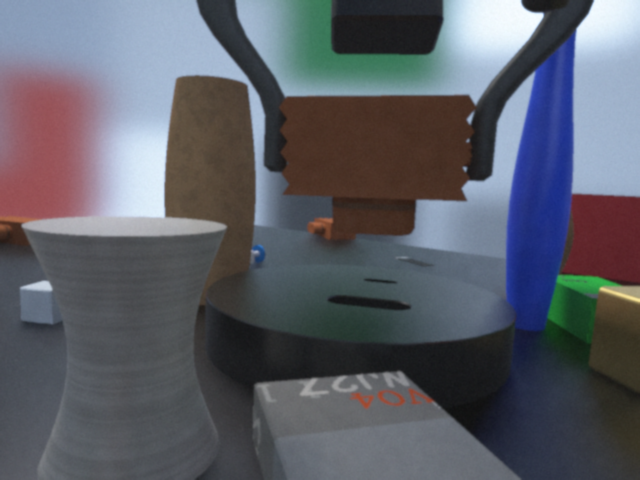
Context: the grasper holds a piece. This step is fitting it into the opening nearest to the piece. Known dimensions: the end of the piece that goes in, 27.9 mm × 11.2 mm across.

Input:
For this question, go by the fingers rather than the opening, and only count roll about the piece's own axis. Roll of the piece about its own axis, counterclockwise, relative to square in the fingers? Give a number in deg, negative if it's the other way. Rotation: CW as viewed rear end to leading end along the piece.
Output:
-4
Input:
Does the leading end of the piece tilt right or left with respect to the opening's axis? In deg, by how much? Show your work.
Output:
Leading end at (372, 230)
30 mm back along its center line: (375, 139)
If it were straight, that would be at (378, 140)
The difference has a component of 2.8 px left
At about 3.09 px/mm, that's 2.8 / 3.09 = 0.9 mm
Its rear end leans asin(0.9 / 30) = 2° that way, so its leading end points right
Answer: Right, 2 degrees
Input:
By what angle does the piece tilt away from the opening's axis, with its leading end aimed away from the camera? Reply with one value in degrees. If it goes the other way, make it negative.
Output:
10
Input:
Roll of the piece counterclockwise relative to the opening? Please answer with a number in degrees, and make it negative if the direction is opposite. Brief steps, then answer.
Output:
Across its leading end, its midline runs from (334, 228) to (411, 232)
Matched to the opening, that would run from (335, 227) to (411, 232)
So it's rolled about 2° counterclockwise
Answer: 2
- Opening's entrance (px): (368, 302)
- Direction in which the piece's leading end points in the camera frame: [0.01, 0.95, 0.31]
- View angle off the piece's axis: 74 degrees
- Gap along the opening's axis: 25.9 mm
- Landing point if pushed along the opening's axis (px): (368, 304)
